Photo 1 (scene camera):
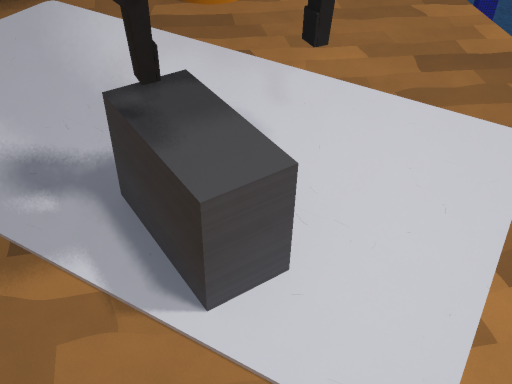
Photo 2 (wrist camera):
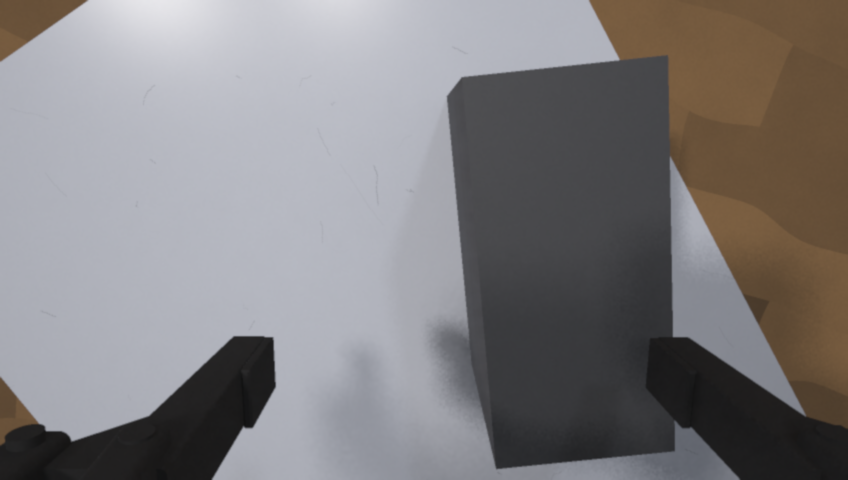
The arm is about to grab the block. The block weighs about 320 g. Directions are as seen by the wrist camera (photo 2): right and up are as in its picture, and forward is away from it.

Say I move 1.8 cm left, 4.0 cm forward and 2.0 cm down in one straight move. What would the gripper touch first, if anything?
The block
